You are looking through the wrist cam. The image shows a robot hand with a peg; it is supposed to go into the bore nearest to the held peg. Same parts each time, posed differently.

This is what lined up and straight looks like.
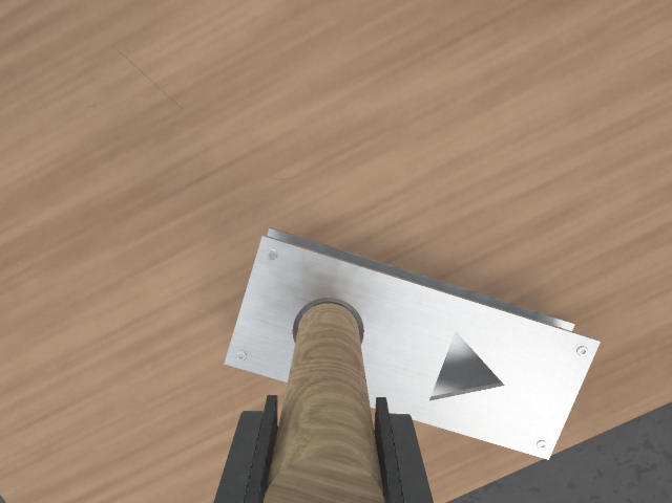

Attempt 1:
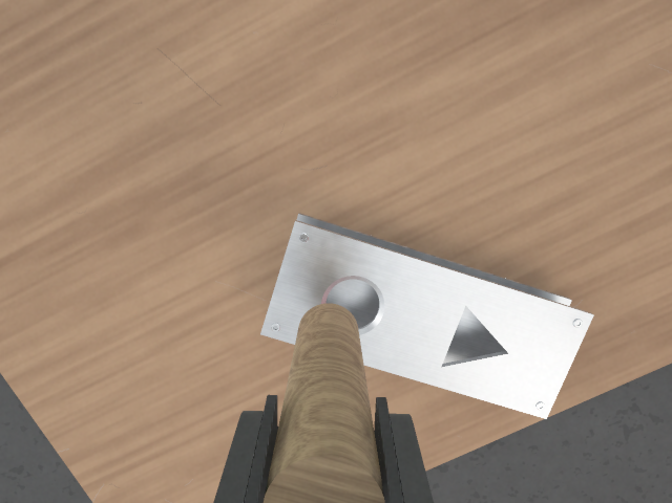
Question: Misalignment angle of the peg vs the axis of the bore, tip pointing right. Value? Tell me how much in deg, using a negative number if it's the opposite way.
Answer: 0
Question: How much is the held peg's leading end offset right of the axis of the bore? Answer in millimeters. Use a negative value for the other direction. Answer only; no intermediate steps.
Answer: -10
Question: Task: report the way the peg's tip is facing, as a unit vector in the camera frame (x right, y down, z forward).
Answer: [-0.01, -0.18, 0.98]

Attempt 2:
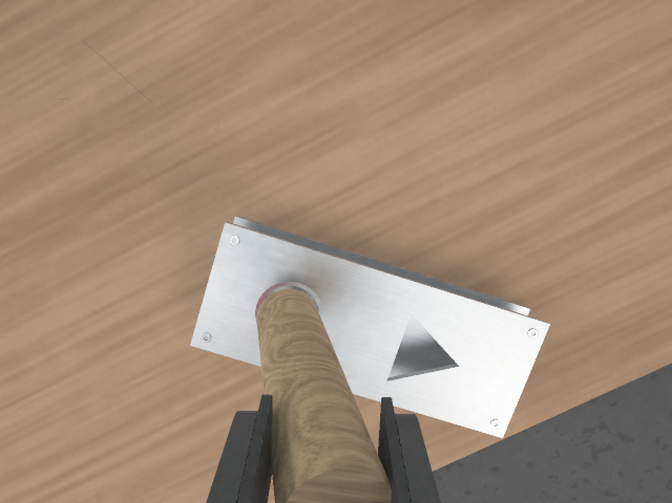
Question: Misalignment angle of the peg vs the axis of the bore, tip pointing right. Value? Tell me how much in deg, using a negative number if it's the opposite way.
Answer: -12
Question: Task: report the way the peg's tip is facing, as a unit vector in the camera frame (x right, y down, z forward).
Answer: [-0.19, -0.26, 0.95]

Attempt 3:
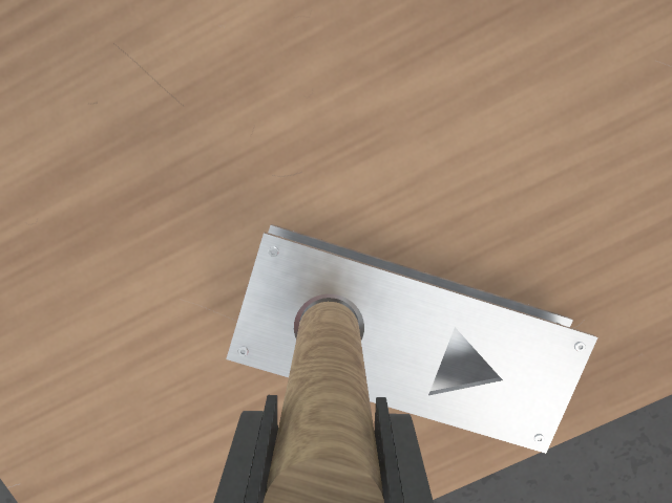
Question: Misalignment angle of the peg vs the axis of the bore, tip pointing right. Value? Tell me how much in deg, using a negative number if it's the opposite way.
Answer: 0
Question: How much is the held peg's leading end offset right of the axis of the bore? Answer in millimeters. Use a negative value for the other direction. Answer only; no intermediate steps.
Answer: 0
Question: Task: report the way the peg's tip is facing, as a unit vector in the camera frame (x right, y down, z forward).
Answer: [0.00, -0.19, 0.98]

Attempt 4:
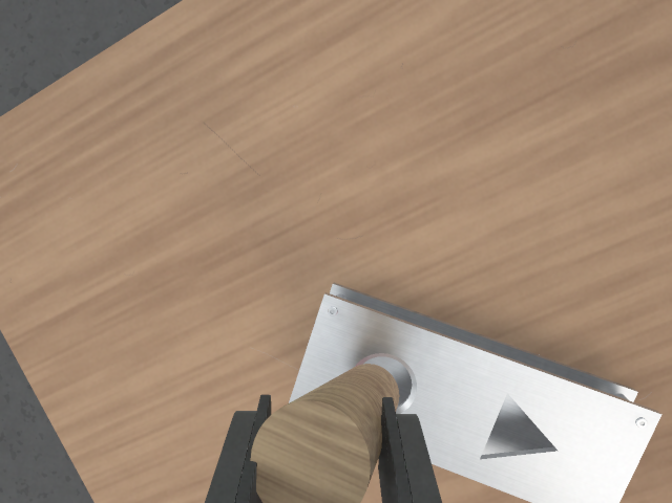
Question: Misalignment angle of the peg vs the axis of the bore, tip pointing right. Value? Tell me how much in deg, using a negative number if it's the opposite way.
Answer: 4
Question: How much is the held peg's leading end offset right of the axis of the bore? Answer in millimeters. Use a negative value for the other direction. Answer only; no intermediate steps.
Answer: -5
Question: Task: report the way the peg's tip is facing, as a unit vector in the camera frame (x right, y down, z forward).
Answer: [0.18, 0.15, 0.97]

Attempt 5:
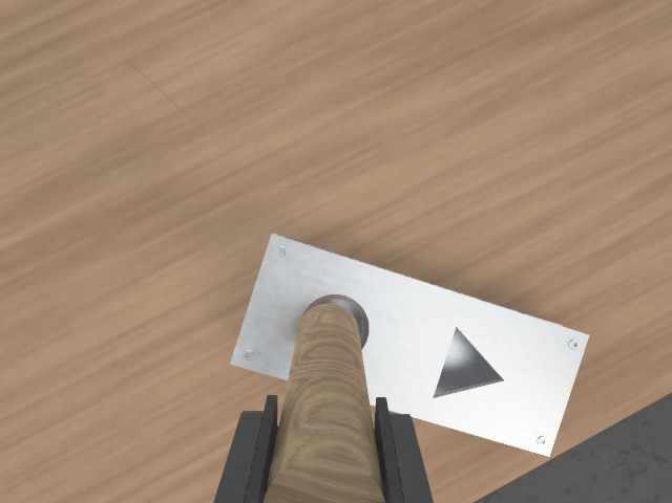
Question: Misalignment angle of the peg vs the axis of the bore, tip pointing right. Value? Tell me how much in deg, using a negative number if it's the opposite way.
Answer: 5
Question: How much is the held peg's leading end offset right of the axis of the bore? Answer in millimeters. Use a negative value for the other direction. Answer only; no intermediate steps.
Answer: -3
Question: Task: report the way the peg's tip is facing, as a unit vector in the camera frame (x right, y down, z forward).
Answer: [-0.01, -0.18, 0.98]

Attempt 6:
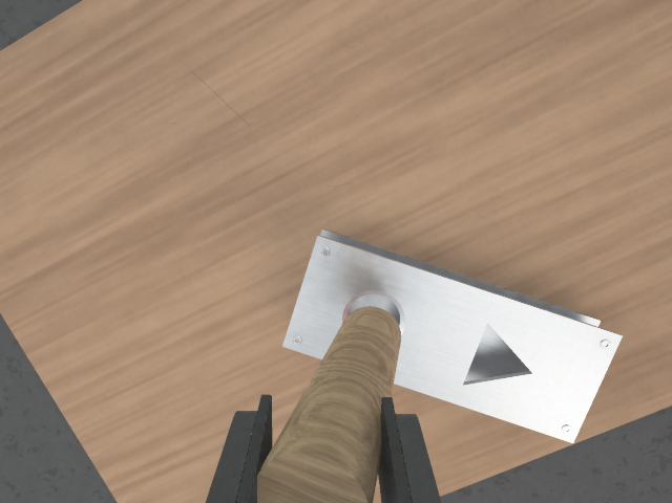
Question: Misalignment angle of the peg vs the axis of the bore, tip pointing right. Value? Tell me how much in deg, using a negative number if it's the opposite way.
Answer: 7
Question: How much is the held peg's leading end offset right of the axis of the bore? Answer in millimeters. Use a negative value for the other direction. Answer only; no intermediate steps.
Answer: -1
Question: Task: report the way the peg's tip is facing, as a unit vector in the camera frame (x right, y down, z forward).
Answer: [0.19, -0.17, 0.97]

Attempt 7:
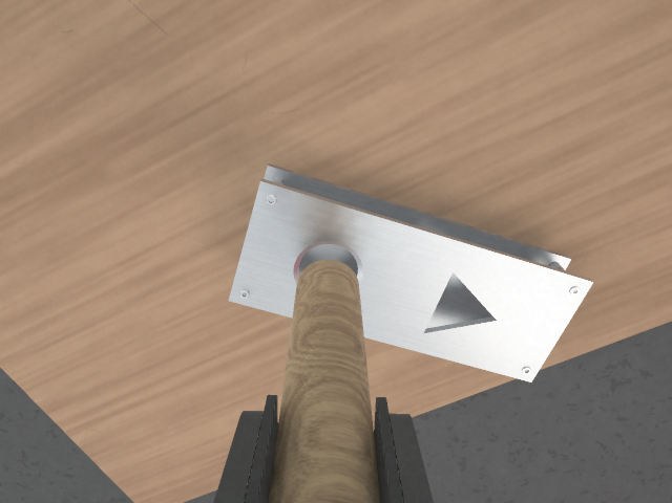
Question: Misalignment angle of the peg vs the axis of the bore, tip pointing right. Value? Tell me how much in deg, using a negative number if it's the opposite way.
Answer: 0
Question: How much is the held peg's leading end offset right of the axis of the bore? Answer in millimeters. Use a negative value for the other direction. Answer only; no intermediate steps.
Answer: 0
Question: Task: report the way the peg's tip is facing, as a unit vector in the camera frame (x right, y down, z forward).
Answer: [-0.01, -0.43, 0.90]
